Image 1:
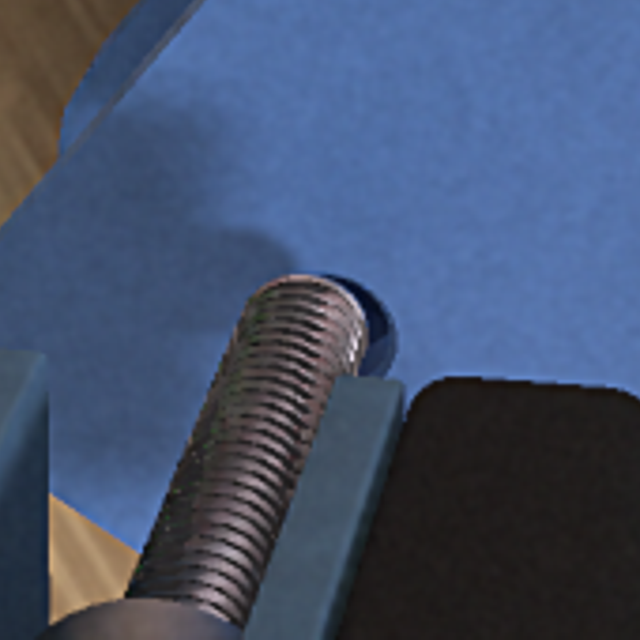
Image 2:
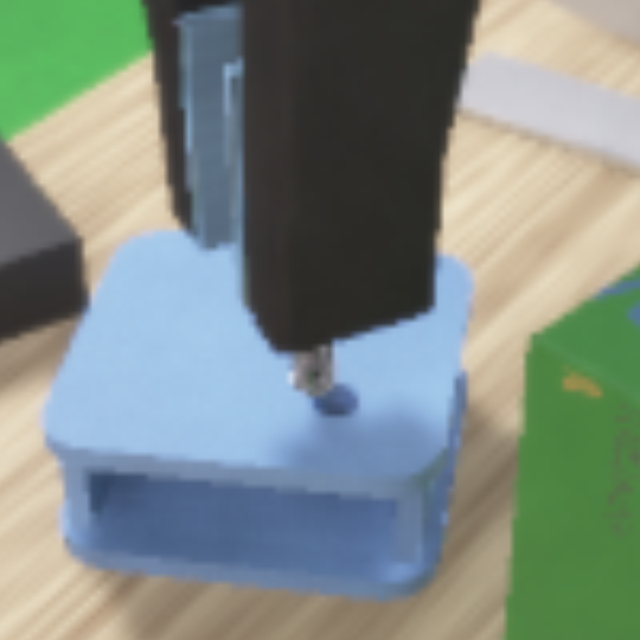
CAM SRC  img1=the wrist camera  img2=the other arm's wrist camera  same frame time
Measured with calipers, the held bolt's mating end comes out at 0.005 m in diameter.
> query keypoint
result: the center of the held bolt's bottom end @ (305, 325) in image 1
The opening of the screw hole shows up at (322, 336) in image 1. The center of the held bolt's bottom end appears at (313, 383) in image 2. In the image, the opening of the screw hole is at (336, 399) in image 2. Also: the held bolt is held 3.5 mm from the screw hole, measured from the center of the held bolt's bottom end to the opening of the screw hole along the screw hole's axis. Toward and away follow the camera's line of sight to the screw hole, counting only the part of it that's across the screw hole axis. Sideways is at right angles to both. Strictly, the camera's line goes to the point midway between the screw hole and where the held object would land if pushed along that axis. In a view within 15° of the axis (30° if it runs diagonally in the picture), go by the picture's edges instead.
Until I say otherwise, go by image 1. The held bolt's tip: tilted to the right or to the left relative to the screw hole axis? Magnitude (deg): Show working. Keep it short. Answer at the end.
Tip at (305, 325)
10 mm back along its center line: (246, 477)
If it were straight, that would be at (246, 477)
The difference has a component of 0.0 px to the right
At about 28.03 px/mm, that's 0.0 / 28.03 = 0.0 mm
Its back end leans asin(0.0 / 10) = 0° that way
Final answer: 0°

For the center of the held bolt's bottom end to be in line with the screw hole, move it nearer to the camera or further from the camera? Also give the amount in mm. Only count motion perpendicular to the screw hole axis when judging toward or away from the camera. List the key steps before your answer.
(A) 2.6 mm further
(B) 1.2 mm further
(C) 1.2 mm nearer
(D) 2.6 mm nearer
Image 1: tip at (305, 325), screw hole at (322, 336)
Image 2: tip at (313, 383), screw hole at (336, 399)
Let g be the gap along the axis, d the offset away from image 1's camera, and s the offset to the right in image 1
s ≈ -0.8 mm
In image 1 it looks -0.2 mm out along the axis: 0.57 g + 0.82 d = -0.2
In image 2 it looks 1.9 mm out along the axis: 0.77 g + 0.09 d + 0.64 s = 1.9
Solving: g = 3.4 mm, d = -2.6 mm
Final answer: A
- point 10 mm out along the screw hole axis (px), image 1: (266, 485)
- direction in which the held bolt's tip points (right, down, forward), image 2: [0.00, 0.72, 0.70]
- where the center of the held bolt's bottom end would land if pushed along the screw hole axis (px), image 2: (314, 406)
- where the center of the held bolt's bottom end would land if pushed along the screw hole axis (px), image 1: (324, 277)
